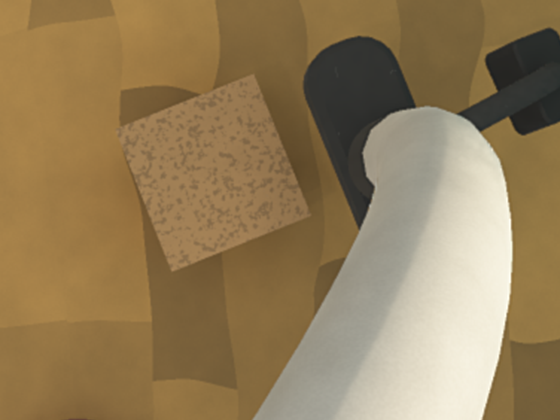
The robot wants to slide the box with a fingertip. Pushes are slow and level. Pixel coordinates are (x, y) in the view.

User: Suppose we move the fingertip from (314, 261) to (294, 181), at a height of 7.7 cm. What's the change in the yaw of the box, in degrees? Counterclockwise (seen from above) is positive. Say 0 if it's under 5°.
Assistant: 21

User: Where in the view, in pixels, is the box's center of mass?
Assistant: (211, 175)

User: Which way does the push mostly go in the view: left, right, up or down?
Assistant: up
